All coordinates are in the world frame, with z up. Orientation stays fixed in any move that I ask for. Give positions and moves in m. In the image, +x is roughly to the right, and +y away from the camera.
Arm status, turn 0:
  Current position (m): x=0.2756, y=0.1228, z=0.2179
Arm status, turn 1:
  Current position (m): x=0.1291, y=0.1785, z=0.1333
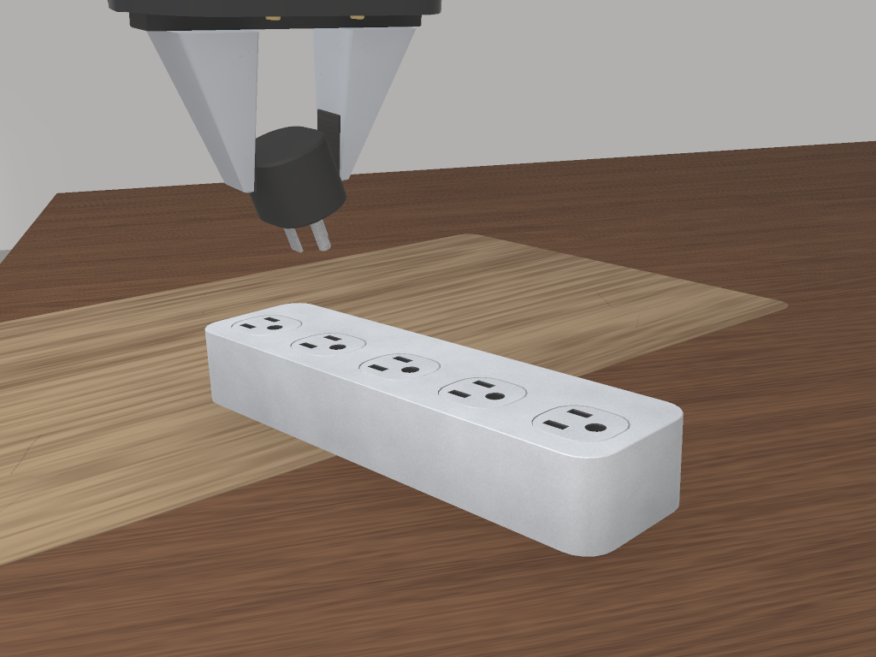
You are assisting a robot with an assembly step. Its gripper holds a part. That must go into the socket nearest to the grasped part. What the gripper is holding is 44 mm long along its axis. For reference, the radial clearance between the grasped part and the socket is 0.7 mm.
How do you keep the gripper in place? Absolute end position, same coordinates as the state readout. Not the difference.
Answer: x=0.1291, y=0.1785, z=0.1333

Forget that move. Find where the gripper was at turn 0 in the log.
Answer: x=0.2756, y=0.1228, z=0.2179
